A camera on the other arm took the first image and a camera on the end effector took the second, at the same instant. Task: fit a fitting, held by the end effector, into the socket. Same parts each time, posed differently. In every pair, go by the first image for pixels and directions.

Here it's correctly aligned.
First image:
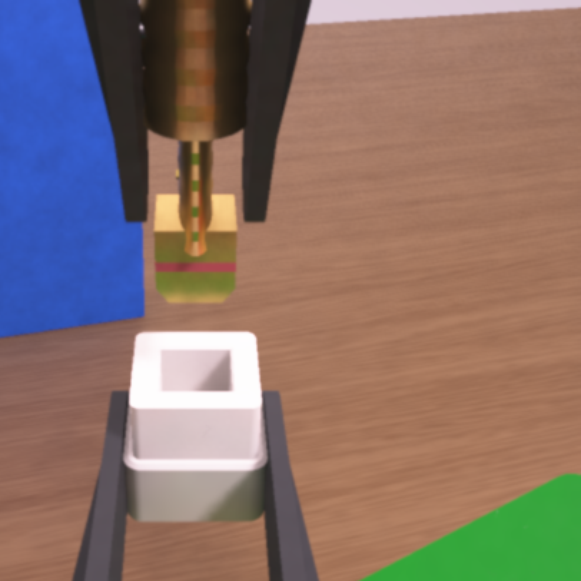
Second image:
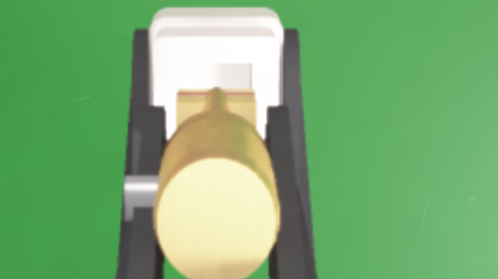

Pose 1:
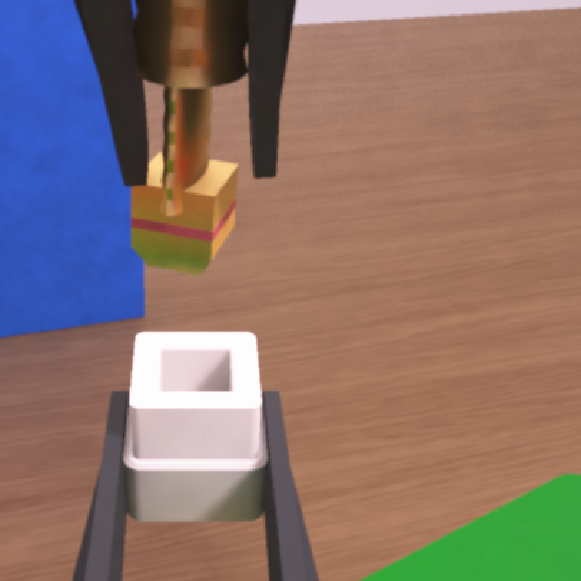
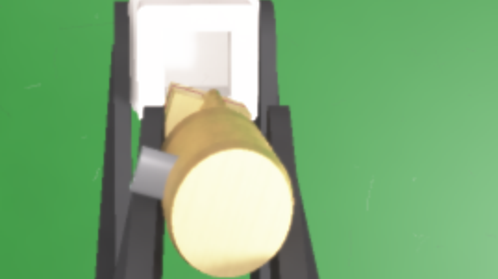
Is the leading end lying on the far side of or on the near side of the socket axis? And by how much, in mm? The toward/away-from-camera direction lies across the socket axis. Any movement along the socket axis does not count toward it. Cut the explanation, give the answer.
4.4 mm to the near side
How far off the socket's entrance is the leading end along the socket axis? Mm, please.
22.8 mm

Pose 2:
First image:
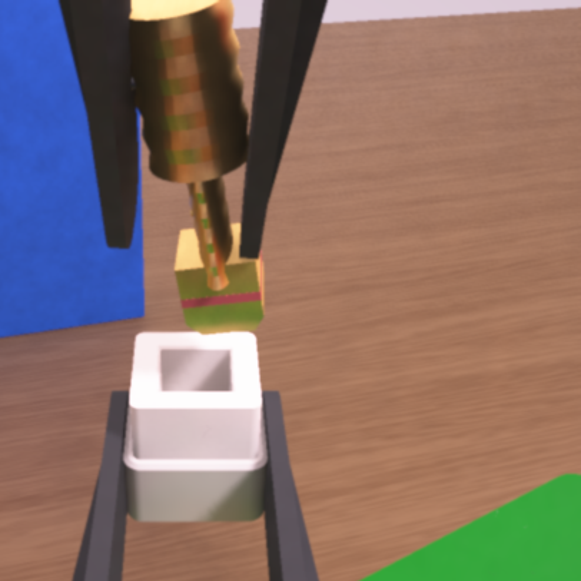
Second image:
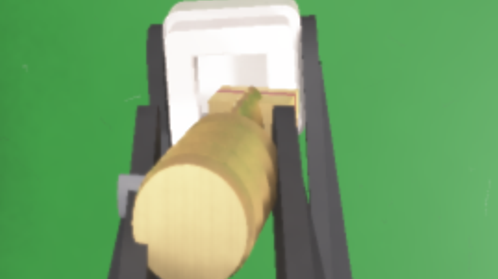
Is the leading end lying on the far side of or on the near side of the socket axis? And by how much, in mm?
1.9 mm to the near side
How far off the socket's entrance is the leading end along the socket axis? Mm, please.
11.0 mm

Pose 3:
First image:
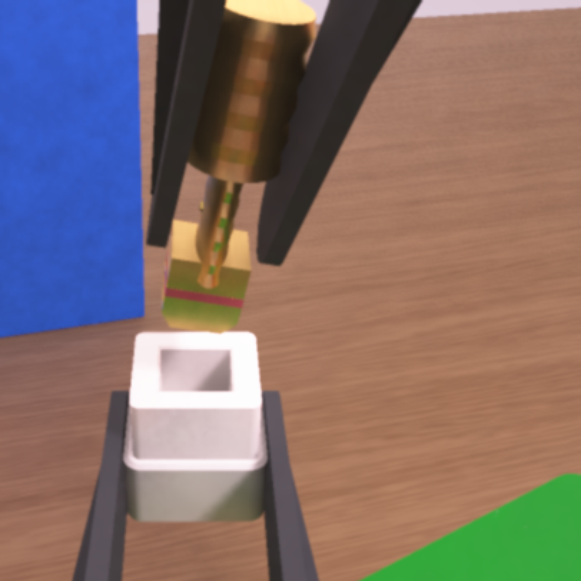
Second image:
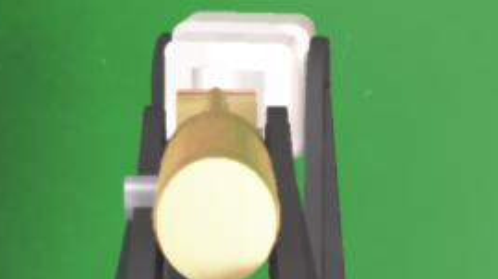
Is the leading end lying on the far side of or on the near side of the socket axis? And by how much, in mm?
0.0 mm
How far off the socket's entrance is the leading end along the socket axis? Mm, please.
10.0 mm

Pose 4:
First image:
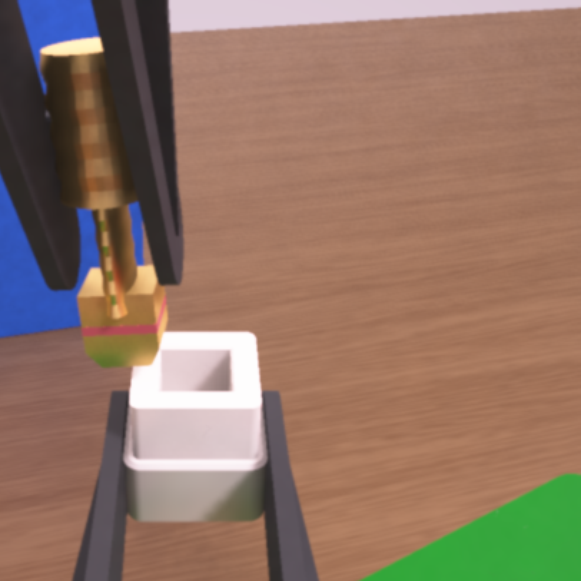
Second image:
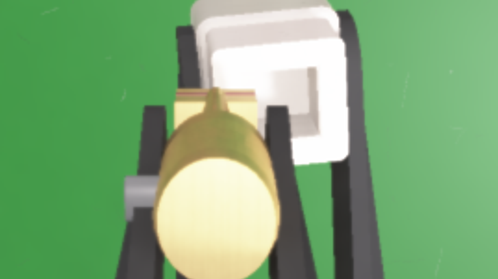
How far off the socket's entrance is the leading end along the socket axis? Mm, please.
2.7 mm
